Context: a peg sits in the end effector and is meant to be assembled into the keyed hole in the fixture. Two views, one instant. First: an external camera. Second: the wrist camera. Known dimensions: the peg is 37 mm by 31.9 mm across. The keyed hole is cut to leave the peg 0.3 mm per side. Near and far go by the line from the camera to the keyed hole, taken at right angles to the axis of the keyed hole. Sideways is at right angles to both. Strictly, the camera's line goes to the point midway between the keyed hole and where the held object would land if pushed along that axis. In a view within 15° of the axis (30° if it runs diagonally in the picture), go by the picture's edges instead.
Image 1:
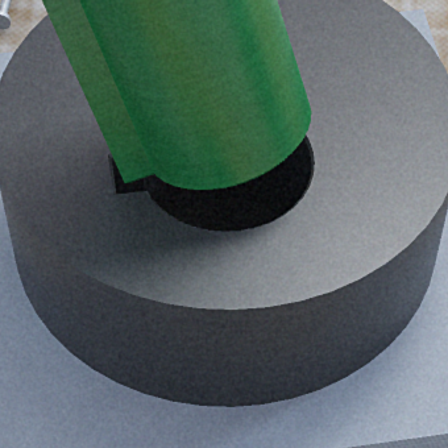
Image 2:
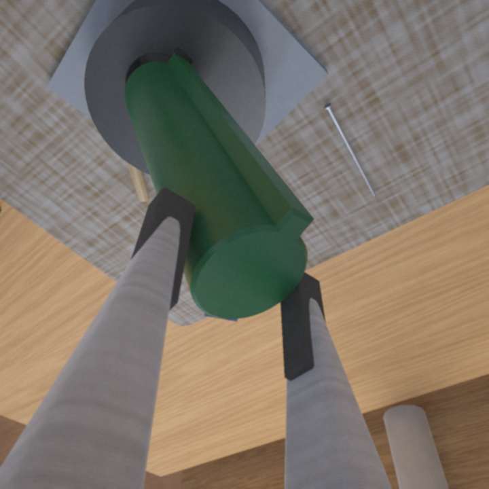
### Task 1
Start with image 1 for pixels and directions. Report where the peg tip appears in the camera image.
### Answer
(230, 136)

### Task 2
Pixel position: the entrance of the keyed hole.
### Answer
(226, 160)

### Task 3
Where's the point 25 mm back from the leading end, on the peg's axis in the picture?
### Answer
(188, 24)

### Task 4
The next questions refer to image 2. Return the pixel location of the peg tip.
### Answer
(158, 95)

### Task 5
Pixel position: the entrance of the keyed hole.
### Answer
(159, 88)

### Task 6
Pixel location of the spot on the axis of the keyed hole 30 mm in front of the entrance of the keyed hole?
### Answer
(147, 115)

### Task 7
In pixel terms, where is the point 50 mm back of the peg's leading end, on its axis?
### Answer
(180, 140)

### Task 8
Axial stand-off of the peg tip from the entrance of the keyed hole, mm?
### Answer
6 mm

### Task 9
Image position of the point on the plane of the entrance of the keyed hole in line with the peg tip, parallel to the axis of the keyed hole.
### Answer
(160, 91)

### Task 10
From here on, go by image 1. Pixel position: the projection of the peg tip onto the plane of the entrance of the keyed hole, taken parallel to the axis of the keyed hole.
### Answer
(229, 156)

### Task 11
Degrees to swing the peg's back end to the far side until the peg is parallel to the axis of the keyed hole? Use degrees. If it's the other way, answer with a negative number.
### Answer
-12

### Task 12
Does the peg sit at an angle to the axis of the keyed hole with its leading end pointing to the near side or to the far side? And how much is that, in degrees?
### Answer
Near side, 12°

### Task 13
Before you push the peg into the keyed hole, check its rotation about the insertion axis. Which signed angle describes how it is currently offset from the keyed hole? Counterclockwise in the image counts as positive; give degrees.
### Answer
+4°

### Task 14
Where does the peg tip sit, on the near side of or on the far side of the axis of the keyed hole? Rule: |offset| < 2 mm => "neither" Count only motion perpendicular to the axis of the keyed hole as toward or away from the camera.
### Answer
neither

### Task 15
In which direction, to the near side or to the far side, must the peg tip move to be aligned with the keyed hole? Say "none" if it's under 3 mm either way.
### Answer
none

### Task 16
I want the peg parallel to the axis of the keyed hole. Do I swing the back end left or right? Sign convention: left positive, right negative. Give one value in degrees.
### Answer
-17

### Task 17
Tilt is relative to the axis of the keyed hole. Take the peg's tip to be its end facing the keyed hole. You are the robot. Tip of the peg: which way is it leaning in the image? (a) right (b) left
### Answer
a

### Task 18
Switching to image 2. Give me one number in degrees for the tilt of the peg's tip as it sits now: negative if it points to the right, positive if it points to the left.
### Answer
+17°

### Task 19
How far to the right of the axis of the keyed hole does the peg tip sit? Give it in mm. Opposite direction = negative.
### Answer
1

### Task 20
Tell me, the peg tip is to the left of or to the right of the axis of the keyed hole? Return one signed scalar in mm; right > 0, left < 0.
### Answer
1
